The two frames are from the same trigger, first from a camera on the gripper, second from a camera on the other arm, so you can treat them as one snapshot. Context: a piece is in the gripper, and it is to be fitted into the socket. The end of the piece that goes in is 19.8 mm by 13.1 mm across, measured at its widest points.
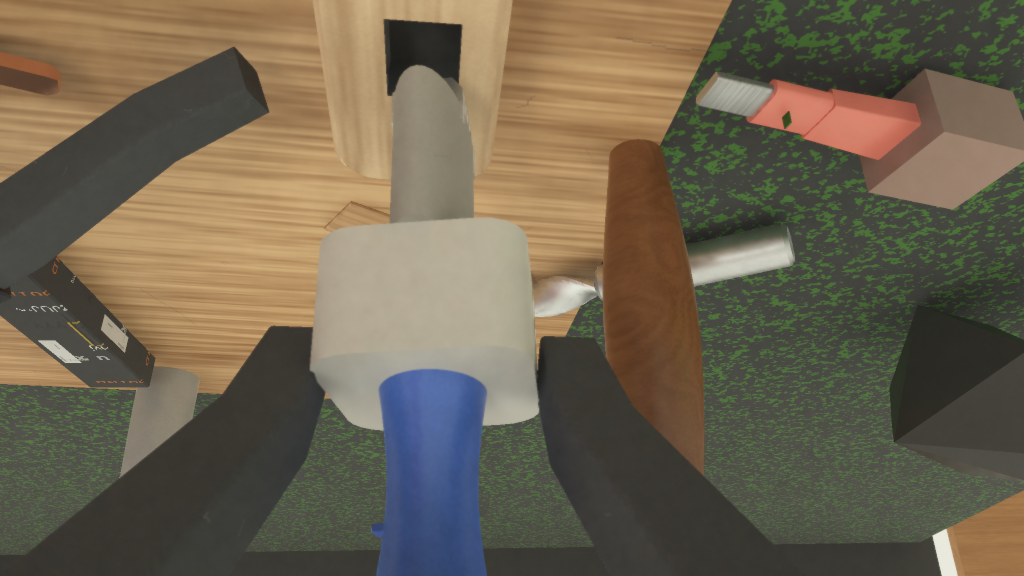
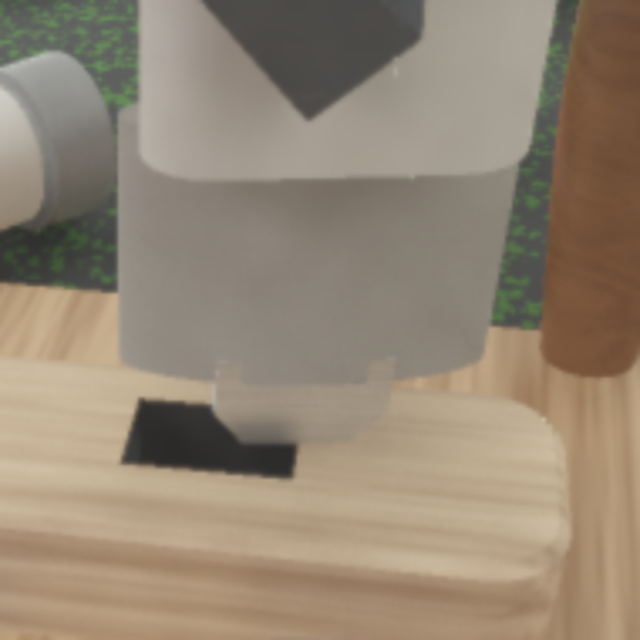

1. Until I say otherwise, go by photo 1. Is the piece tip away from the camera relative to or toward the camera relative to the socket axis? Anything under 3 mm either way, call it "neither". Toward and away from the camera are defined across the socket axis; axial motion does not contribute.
away

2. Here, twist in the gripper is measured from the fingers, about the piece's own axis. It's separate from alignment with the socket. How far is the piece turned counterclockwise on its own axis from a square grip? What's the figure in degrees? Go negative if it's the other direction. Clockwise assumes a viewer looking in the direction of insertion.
9.7

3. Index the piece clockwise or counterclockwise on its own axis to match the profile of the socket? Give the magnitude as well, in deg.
9.7° clockwise

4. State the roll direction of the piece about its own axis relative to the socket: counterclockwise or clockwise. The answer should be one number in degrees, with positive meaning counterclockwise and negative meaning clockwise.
9.7

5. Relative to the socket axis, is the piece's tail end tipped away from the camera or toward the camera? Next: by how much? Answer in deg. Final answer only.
0.1° away

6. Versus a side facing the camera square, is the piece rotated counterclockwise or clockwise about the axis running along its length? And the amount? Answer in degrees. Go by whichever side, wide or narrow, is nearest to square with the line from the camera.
9.0° counterclockwise

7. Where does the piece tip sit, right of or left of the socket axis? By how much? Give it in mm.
2.9 mm right

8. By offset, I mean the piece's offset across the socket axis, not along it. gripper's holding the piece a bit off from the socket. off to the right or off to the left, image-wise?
to the right

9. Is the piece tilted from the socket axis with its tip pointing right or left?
left

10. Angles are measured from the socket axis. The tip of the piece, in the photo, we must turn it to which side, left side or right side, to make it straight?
right
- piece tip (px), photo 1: x=435, y=100
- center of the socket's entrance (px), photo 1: x=422, y=62
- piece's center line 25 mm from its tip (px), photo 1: x=434, y=206
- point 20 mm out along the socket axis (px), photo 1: x=417, y=147
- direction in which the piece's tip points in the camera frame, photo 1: [-0.04, -0.89, 0.46]
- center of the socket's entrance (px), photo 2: x=212, y=437
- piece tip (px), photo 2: x=292, y=422
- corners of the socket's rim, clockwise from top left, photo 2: x=138, y=397, x=303, y=411, x=293, y=480, x=119, y=464
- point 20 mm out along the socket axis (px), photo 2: x=218, y=296
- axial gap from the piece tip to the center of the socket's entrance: 1.3 mm
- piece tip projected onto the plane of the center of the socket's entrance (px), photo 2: x=291, y=431
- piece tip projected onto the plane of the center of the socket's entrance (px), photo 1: x=435, y=95
